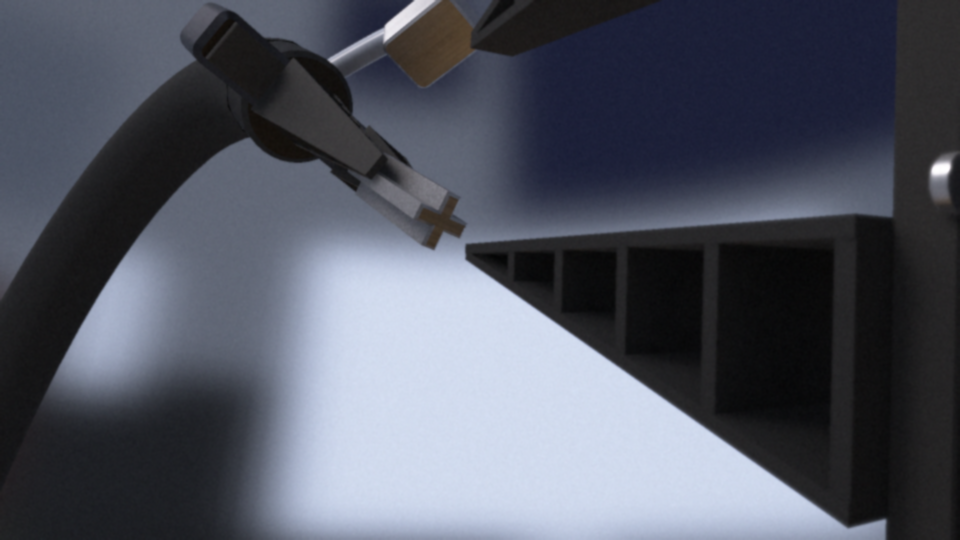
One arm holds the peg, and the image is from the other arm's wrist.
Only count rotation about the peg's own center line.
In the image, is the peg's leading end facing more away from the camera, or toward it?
toward
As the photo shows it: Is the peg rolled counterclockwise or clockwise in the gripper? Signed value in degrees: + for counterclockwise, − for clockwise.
14
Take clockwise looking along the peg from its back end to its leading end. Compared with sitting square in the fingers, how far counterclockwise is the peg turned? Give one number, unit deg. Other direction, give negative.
-14
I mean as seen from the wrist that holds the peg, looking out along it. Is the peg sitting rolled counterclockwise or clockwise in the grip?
clockwise
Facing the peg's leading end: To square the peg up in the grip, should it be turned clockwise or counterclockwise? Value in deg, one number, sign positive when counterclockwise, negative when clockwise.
-14
